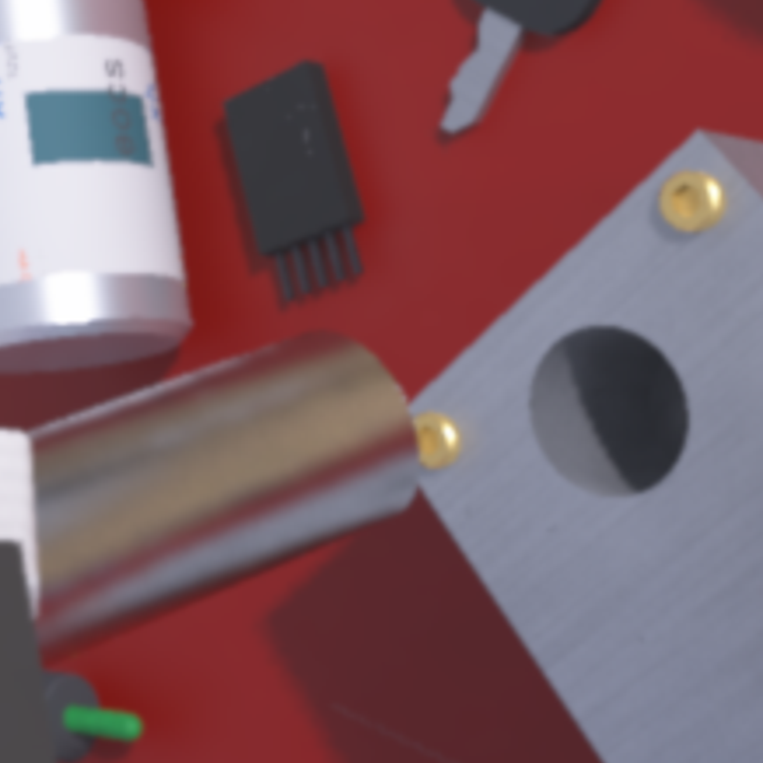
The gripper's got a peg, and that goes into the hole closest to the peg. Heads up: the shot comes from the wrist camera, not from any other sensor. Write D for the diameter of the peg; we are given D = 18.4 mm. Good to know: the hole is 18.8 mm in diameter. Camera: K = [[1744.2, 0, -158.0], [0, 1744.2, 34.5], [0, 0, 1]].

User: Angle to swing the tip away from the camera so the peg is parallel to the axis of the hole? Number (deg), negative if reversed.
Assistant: 12
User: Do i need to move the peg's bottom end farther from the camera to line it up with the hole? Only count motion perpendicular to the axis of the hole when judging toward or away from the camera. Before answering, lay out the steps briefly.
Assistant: Tip at [353, 421], hole at [606, 410]
Gap along the axis ≈ 45.4 mm
Pushed straight in, it lands at [612, 423]
Its miss has a component of 5.5 px closer to the camera
Scale that way ≈ 8.54 px/mm
Offset = 5.5 / 8.54 = 0.6 mm
Answer: yes
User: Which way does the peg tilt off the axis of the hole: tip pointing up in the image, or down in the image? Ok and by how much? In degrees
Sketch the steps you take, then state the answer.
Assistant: Tip at [353, 421]
30 mm back along its center line: [100, 522]
If it were straight, that would be at [130, 419]
The difference has a component of 105.4 px down in the image
At about 11.96 px/mm, that's 105.4 / 11.96 = 8.8 mm
Its back end leans asin(8.8 / 30) = 17° that way, so its tip points up in the image
Answer: up, 17°
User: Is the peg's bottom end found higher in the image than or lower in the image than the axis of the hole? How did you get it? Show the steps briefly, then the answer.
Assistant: Tip at [353, 421], hole at [606, 410]
Gap along the axis ≈ 45.4 mm
Pushed straight in, it lands at [612, 423]
Its miss has a component of 12.9 px down in the image
Scale that way ≈ 9.29 px/mm
Offset = 12.9 / 9.29 = 1.4 mm
Answer: lower
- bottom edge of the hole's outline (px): [612, 497]
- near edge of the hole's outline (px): [688, 411]
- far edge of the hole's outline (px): [529, 409]
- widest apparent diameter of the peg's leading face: 180 px
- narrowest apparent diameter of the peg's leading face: 109 px
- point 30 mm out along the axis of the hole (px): [443, 407]
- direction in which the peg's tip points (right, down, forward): [0.87, -0.19, 0.46]
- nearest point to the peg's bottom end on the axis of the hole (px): [346, 406]
